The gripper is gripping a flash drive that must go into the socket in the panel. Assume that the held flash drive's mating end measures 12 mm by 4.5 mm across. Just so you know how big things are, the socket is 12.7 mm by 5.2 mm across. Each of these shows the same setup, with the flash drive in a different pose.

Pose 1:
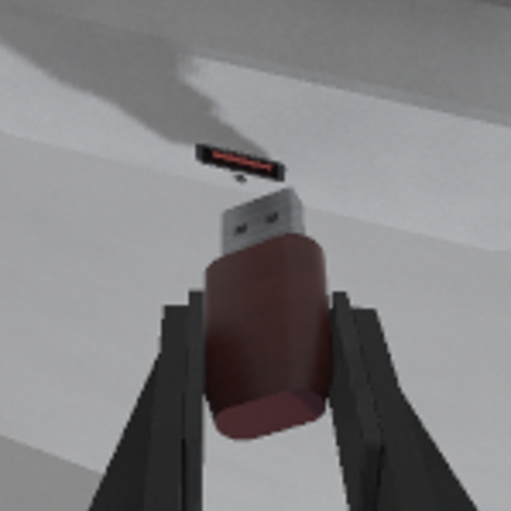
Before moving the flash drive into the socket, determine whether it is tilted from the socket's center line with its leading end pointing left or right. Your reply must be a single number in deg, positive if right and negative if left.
-12.2
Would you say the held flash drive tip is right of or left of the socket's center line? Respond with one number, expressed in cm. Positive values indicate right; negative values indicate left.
0.52
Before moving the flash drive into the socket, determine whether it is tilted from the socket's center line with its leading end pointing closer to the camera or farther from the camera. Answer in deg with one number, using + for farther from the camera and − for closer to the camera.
25.0
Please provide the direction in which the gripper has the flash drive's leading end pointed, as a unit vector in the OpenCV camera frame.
[0.01, -0.74, 0.67]

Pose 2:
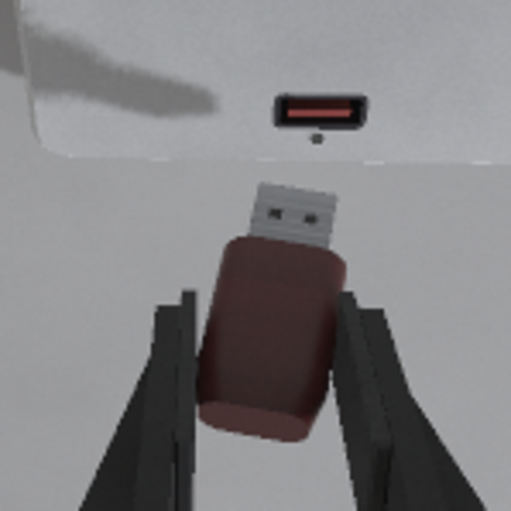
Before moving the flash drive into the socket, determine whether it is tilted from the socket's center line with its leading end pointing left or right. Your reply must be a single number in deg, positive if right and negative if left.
11.3
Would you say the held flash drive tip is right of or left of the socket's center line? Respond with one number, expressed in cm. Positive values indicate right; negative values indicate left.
-0.44
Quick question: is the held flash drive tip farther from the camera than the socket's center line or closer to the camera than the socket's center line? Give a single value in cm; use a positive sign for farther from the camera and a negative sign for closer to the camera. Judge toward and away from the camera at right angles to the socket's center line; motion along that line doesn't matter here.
0.59
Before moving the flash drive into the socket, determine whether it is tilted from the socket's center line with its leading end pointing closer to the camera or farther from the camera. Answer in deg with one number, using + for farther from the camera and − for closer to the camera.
-3.7
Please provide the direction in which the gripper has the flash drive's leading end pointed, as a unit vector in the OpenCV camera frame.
[0.20, -0.80, 0.56]

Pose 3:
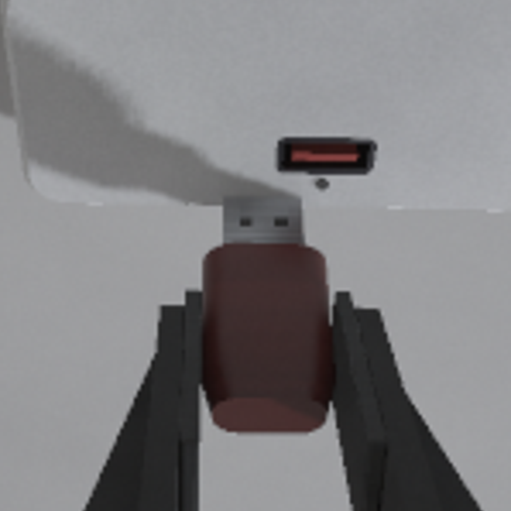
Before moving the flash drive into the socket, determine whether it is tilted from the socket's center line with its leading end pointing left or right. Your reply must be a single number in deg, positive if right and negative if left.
0.0
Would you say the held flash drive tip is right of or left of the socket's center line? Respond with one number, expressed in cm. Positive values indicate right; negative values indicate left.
-1.00
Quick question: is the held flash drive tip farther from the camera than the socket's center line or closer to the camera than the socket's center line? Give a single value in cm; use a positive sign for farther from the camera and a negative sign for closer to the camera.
0.92
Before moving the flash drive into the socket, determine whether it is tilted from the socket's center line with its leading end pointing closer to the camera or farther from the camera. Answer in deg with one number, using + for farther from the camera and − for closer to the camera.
-0.2
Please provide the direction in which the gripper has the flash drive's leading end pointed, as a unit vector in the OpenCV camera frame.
[0.01, -0.74, 0.67]

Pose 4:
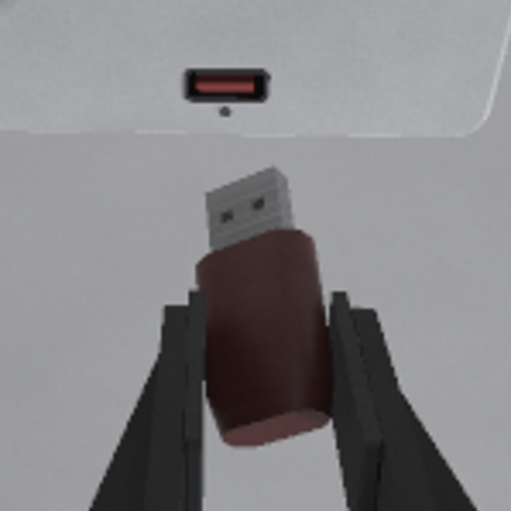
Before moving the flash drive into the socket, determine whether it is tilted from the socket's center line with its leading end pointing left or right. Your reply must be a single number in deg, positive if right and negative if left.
-4.8
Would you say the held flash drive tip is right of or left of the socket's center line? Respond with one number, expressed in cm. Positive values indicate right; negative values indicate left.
0.29
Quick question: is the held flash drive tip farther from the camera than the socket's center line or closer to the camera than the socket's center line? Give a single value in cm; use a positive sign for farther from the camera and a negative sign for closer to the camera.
-0.22
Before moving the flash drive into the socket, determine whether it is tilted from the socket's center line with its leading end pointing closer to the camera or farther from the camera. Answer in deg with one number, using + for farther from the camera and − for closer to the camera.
-13.1
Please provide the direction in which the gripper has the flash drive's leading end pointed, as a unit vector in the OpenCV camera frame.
[-0.08, -0.87, 0.49]

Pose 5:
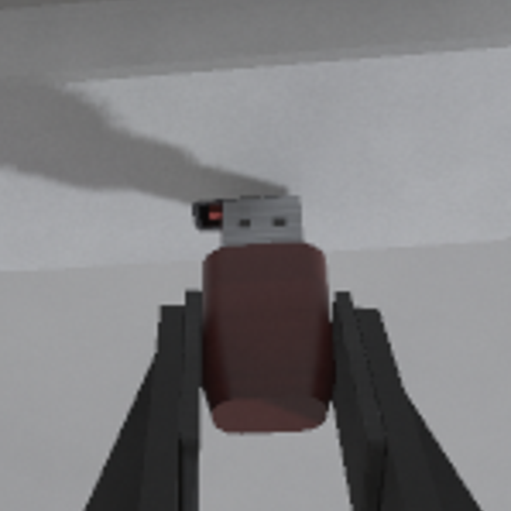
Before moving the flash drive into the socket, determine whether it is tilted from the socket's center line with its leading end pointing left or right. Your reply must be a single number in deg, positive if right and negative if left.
-0.7
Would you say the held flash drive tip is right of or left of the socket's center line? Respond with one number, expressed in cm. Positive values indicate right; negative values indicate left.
0.35
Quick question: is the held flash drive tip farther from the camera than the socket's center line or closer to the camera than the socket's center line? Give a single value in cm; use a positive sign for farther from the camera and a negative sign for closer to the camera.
-0.27
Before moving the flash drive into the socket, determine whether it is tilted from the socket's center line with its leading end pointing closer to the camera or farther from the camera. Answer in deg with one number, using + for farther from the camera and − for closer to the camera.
3.0
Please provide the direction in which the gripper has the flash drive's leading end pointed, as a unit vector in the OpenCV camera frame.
[0.01, -0.74, 0.67]

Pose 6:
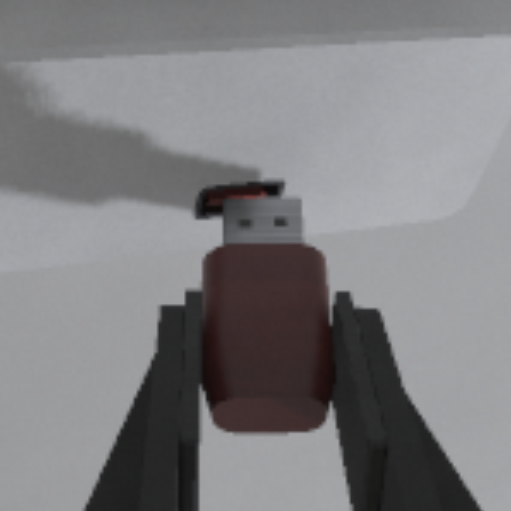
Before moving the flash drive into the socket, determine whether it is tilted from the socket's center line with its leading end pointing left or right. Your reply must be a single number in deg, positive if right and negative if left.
16.8
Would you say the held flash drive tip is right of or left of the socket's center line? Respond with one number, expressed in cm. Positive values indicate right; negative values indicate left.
0.25
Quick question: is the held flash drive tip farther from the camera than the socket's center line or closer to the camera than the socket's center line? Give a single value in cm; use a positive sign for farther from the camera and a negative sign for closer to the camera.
0.15
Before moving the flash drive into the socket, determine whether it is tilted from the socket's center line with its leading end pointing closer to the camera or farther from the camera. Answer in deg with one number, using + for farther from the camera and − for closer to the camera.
10.6
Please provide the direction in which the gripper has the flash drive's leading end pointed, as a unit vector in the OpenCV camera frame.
[0.01, -0.74, 0.67]

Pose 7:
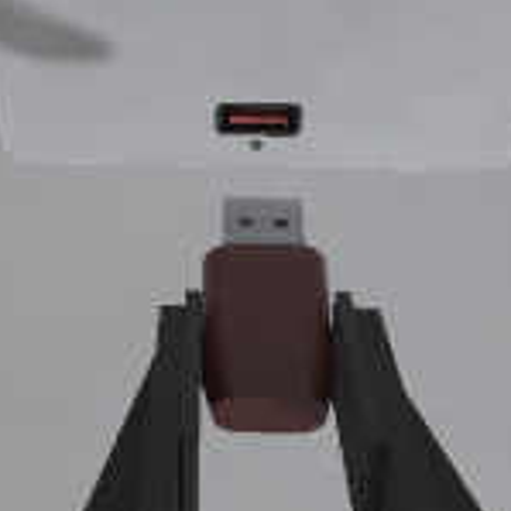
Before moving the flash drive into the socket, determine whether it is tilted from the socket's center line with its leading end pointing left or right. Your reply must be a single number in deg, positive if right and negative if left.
0.0
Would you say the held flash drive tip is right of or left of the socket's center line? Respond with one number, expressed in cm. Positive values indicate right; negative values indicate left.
0.00
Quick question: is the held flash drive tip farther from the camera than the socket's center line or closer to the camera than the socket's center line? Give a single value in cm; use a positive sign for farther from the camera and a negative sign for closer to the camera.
0.00
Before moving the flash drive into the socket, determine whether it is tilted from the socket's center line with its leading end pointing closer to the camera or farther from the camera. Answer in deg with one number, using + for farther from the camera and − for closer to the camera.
0.0
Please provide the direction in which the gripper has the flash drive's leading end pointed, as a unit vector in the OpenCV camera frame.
[0.01, -0.74, 0.67]

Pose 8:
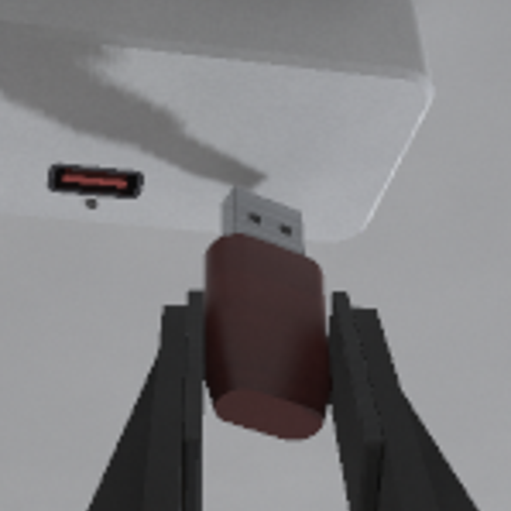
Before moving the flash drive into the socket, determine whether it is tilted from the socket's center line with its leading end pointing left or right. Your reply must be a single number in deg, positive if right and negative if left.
2.4
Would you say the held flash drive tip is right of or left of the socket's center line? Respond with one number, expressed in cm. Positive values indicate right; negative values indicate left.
2.54
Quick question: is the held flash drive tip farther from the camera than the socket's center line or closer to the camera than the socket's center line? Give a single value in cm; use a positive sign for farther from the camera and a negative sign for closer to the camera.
0.26
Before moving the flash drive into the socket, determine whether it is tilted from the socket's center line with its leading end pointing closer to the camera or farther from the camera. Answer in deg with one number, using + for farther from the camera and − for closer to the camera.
9.2
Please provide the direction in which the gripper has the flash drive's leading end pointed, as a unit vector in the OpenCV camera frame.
[0.01, -0.74, 0.67]
